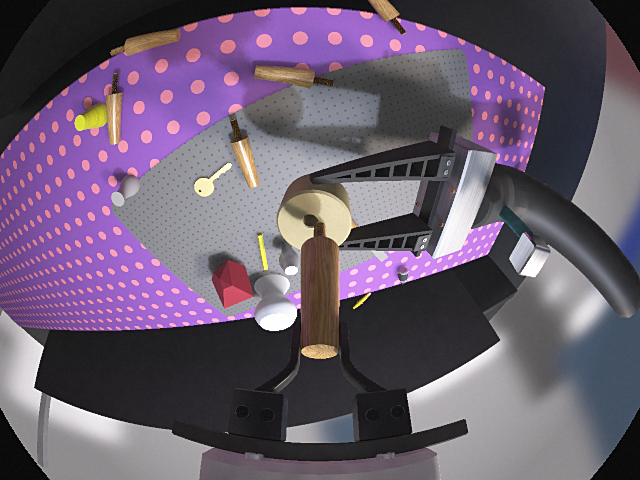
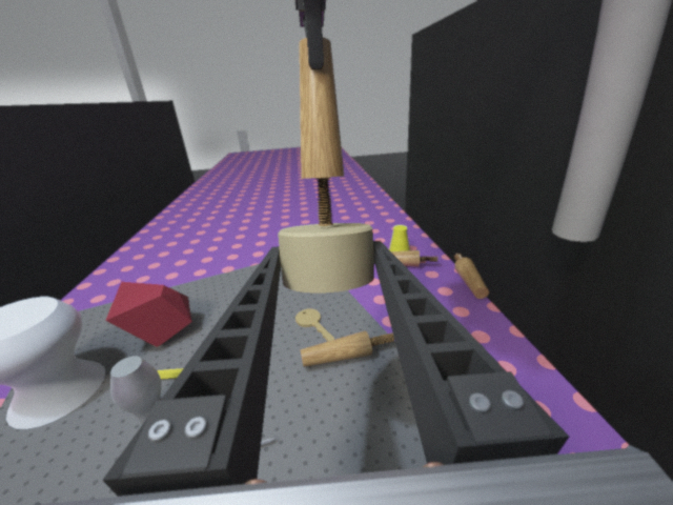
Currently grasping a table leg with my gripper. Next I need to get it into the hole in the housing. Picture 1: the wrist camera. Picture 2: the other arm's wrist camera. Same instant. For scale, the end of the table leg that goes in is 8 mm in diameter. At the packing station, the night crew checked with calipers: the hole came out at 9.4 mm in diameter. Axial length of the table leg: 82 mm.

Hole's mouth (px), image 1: [309, 221]
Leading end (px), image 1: [320, 226]
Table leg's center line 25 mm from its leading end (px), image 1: [320, 253]
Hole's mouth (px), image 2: [331, 226]
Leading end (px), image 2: [325, 224]
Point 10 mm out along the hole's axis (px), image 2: [329, 207]
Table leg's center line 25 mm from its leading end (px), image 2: [322, 174]
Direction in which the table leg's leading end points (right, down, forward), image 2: [0.05, 0.97, 0.23]
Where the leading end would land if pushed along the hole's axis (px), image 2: [325, 228]
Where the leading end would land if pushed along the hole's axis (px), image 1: [320, 225]
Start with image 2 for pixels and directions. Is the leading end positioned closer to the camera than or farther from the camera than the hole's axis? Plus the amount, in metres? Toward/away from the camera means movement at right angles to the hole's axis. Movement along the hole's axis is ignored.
0.007 m closer
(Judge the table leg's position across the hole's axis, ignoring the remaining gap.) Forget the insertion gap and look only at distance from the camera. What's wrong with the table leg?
Too close to the camera.
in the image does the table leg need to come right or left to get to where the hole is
right
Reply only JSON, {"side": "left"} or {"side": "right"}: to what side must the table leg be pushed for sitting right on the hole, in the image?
{"side": "right"}
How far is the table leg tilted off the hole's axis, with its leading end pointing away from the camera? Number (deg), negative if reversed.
3
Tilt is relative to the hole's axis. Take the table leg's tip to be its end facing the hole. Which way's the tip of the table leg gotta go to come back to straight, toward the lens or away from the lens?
Toward
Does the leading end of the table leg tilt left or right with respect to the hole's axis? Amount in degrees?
0 deg
